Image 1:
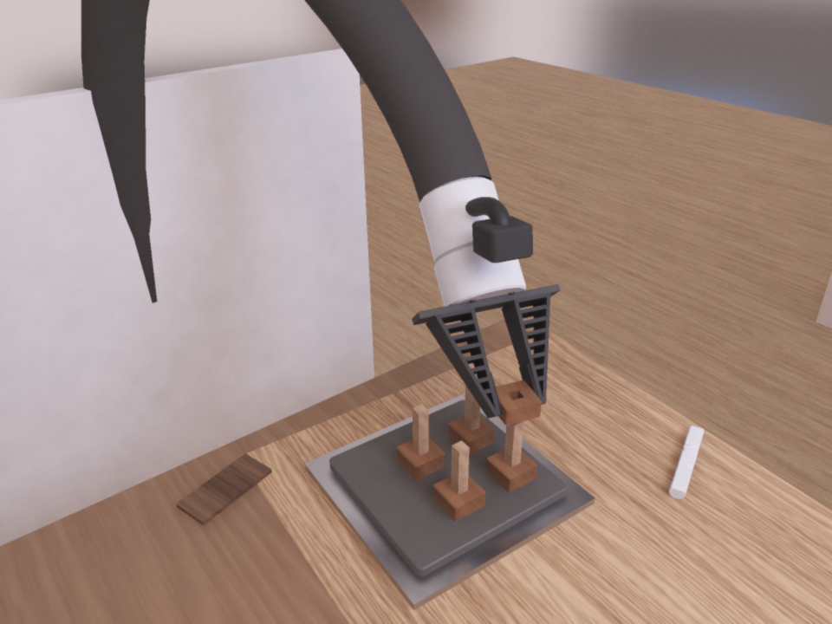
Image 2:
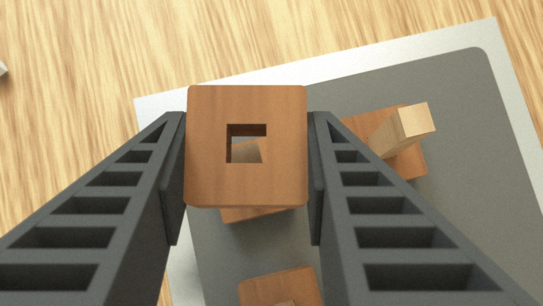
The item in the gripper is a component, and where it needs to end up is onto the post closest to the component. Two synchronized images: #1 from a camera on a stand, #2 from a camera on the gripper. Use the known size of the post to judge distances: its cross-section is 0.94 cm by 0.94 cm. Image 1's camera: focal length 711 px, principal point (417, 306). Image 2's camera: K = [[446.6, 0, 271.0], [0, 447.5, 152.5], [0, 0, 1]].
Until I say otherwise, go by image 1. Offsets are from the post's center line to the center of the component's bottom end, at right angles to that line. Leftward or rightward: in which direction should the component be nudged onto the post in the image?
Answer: Rightward
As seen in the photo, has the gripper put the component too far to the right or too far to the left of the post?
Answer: It has put it too far to the left.
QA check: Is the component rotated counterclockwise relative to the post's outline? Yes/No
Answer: No
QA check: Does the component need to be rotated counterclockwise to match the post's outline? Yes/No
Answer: Yes
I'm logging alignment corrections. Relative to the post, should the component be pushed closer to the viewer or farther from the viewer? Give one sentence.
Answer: It should be pushed farther from the viewer.
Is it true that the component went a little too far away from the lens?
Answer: No
